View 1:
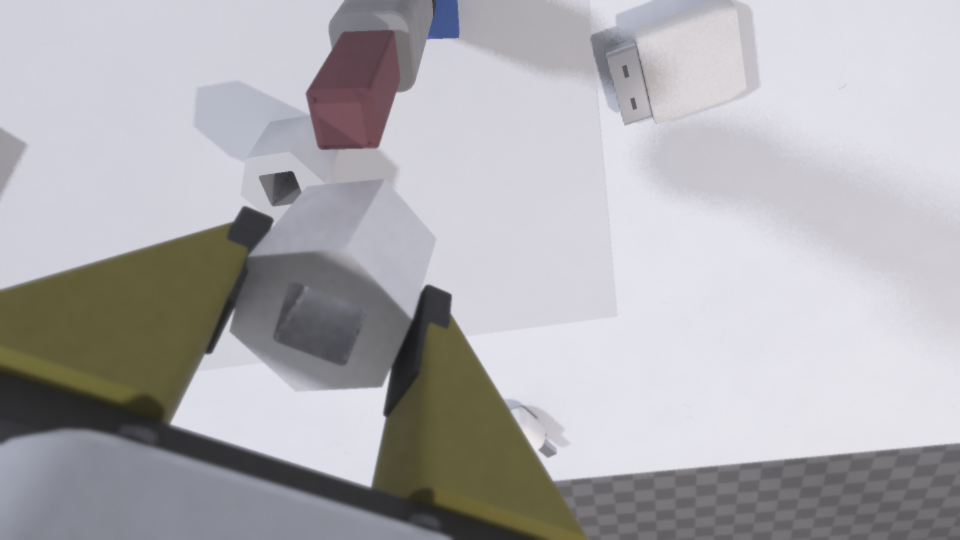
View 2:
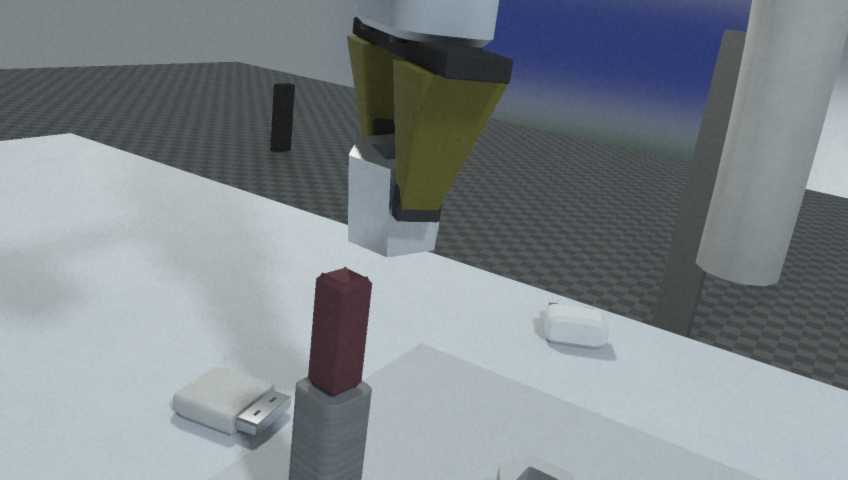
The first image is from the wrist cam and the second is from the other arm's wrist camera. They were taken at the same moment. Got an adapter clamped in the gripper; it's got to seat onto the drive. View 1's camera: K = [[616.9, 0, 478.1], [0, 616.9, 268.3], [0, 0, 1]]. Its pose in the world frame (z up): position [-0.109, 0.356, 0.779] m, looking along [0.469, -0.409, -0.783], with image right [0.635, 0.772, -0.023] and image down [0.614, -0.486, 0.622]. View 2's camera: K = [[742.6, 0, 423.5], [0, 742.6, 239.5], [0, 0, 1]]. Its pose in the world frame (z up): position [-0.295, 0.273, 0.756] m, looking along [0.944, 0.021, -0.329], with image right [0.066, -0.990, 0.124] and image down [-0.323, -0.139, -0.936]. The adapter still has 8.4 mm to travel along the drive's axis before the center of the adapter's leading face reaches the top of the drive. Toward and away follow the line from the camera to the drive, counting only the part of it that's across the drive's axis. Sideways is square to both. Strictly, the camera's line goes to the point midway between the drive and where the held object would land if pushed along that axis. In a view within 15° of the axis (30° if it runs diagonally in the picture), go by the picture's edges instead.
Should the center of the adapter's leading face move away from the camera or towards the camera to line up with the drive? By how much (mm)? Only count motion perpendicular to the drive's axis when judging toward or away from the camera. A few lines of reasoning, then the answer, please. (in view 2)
View 2: leading end at (394, 234), drive at (344, 274)
View 1: leading end at (361, 243), drive at (341, 124)
Let g be the gap along the axis, d the offset away from view 2's camera, and s the offset to the right in view 2
s ≈ 14.0 mm
In view 2 it looks 14.4 mm out along the axis: 0.92 g + 0.38 d - 0.01 s = 14.4
In view 1 it looks 13.3 mm across the axis (right is positive): 0.96 d - 0.28 s = 13.3
Solving: g = 8.4 mm, d = 17.9 mm
=> Towards, 17.9 mm

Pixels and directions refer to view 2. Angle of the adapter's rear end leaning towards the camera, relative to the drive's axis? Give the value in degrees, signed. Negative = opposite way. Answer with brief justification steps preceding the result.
If it were straight, the adapter would be seen about 71° from end-on
It's seen about 62° from end-on
Its rear end leans 71 - 62 = 9° towards the camera, so its leading end points away from the camera
=> 9

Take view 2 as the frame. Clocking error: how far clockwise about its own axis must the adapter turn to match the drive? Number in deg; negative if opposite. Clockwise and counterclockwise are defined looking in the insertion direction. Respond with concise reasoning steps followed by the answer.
Across its leading end, its midline runs from (350, 241) to (435, 228)
Matched to the drive, that would run from (361, 249) to (424, 221)
So it's rolled about 25° clockwise
=> -25

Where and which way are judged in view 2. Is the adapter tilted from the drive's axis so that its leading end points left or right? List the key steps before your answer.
Leading end at (394, 234)
10 mm back along its center line: (395, 206)
If it were straight, that would be at (397, 205)
The difference has a component of 2.1 px left
At about 3.14 px/mm, that's 2.1 / 3.14 = 0.7 mm
Its rear end leans asin(0.7 / 10) = 4° that way, so its leading end points right
=> Right
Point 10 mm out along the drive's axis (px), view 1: (330, 148)
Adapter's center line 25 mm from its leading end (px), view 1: (326, 311)
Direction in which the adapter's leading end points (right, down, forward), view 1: [0.08, -0.49, 0.87]
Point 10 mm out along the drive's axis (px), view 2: (347, 244)
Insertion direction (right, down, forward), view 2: [-0.12, 0.94, 0.33]
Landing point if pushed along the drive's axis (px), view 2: (391, 258)
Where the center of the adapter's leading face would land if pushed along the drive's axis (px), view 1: (368, 221)

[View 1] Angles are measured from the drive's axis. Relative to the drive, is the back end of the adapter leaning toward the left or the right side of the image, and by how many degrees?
Toward the left side, 6 degrees

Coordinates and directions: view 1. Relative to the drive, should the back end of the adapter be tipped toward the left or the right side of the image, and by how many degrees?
Toward the right side, 6 degrees
